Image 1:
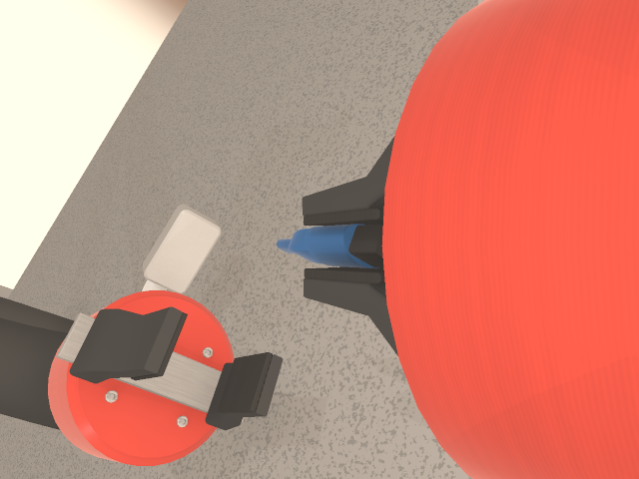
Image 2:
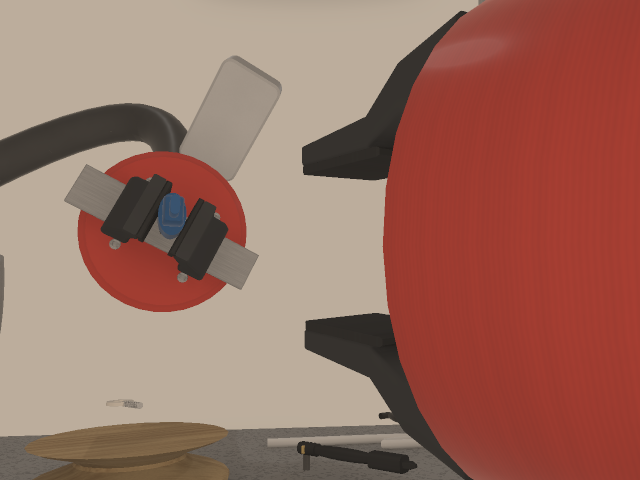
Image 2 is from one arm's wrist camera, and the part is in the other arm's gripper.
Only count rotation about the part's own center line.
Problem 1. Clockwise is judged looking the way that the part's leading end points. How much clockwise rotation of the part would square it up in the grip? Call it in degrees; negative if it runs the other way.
-25
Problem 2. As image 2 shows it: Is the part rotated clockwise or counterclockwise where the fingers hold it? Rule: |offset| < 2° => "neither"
Counterclockwise
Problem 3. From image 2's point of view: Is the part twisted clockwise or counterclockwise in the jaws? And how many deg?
25° counterclockwise
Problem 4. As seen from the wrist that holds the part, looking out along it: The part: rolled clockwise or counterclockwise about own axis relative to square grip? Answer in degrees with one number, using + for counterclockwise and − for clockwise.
-25
